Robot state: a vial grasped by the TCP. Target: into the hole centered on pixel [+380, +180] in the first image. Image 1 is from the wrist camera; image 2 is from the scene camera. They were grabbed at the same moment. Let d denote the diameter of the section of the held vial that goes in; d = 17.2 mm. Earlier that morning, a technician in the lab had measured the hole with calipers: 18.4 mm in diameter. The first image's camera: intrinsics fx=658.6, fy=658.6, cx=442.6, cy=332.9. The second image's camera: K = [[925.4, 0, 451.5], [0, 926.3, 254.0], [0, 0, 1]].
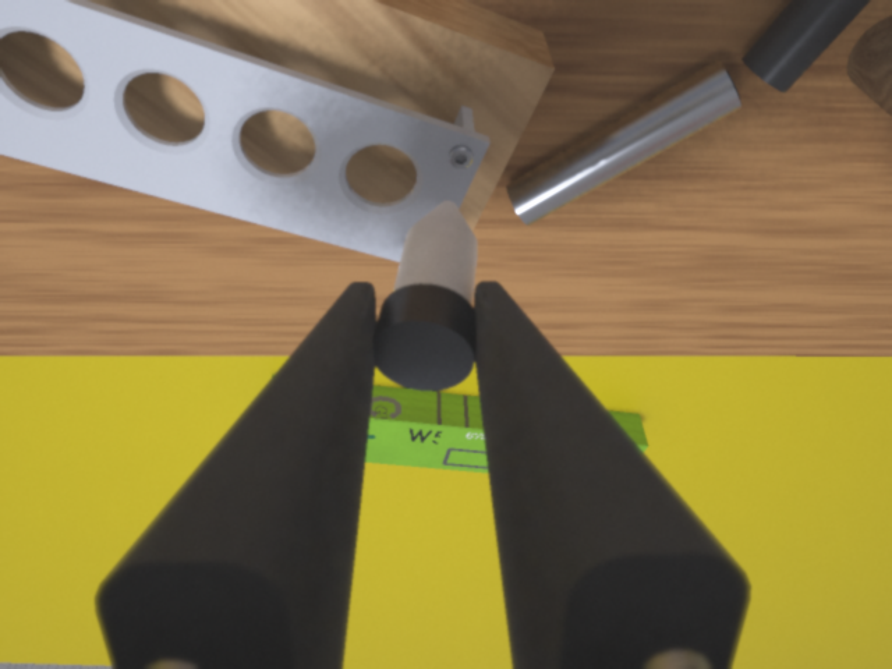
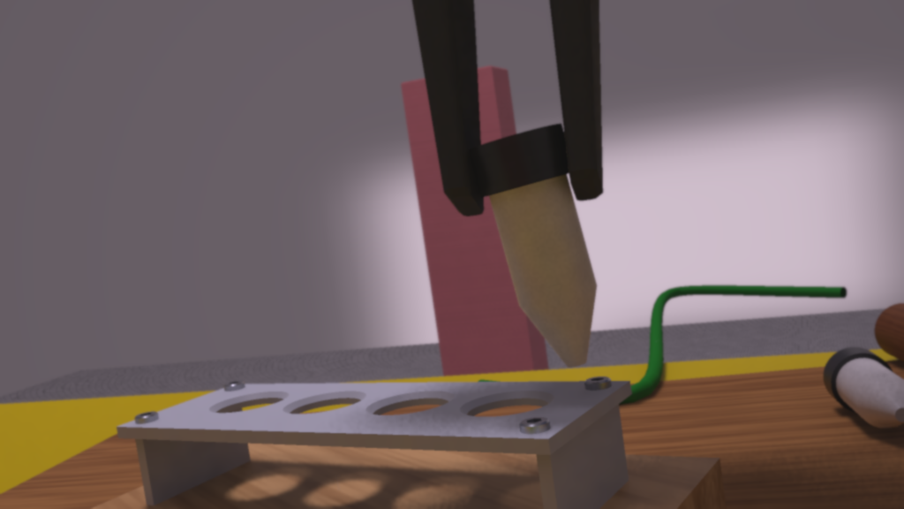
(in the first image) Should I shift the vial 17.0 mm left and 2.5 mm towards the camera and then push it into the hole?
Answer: No. Tilt the vial's tail end 8 deg right, pivoting on its tip. Then make that move, and push it straight in.
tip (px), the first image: (448, 207)
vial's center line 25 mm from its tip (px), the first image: (436, 273)
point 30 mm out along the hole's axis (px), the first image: (375, 255)
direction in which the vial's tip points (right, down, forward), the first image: [0.11, -0.72, 0.69]
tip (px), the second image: (576, 364)
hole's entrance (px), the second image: (506, 403)
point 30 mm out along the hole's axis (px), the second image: (488, 270)
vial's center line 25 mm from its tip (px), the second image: (546, 252)
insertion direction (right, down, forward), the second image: [0.14, 0.99, 0.08]
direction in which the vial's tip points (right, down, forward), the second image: [0.27, 0.96, 0.05]
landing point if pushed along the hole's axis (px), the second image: (581, 399)
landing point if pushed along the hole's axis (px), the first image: (447, 190)
